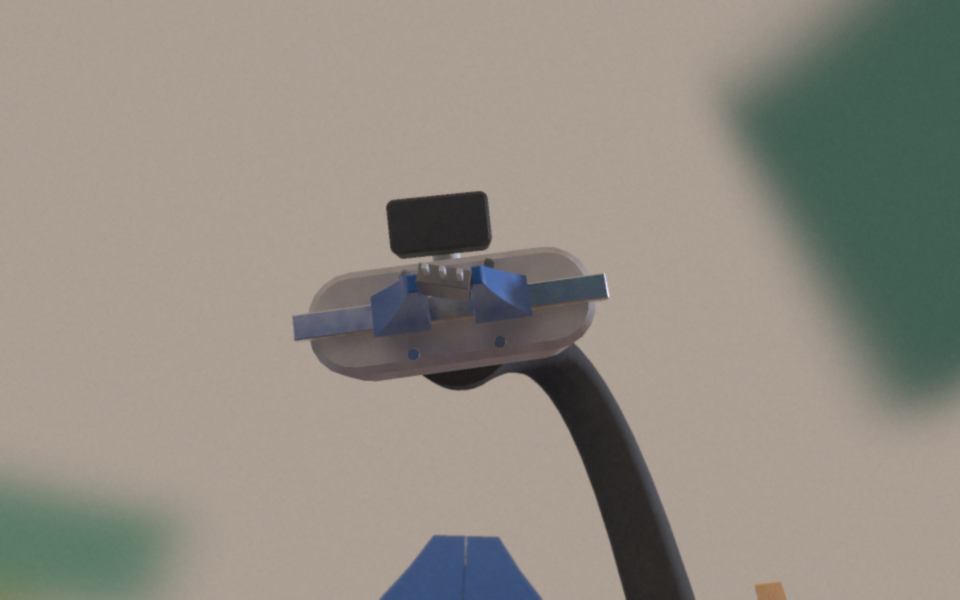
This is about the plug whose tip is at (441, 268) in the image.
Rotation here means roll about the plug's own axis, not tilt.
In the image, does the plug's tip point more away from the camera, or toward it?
toward

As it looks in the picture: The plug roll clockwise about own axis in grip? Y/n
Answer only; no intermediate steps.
yes

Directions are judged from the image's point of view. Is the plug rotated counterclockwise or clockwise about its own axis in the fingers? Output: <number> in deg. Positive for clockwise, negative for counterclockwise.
+17

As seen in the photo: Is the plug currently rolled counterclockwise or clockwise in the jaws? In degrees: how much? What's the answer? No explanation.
clockwise, 17 degrees

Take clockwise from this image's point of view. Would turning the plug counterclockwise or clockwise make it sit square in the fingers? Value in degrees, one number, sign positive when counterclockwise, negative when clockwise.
+17
